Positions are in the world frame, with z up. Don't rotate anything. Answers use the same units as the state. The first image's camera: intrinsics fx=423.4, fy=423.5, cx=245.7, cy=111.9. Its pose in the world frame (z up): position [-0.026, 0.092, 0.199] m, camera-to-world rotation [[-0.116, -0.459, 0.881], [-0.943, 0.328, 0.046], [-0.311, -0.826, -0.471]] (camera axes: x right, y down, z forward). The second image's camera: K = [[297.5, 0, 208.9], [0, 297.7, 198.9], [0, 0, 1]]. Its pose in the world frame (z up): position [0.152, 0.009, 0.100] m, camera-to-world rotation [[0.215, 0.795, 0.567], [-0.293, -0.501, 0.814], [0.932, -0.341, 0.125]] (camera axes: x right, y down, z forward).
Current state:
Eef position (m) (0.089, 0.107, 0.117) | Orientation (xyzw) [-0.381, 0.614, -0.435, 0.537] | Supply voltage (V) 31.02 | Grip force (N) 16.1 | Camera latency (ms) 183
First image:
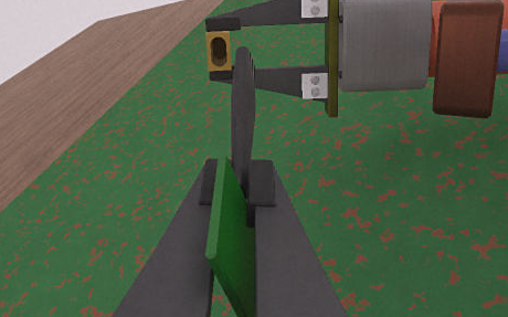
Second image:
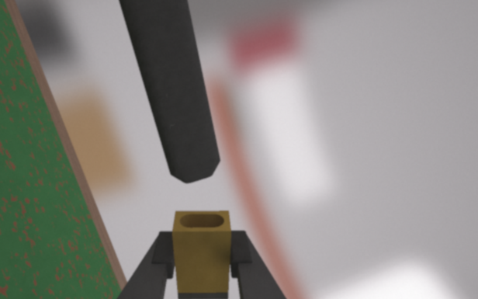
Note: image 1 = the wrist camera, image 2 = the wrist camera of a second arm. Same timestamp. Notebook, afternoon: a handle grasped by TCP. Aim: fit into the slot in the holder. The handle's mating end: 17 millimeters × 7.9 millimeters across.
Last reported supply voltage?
31.02 V
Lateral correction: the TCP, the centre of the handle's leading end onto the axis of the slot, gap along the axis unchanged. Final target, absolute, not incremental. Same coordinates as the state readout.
(0.090, 0.122, 0.122)
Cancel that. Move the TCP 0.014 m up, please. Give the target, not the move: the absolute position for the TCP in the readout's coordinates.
(0.089, 0.107, 0.131)
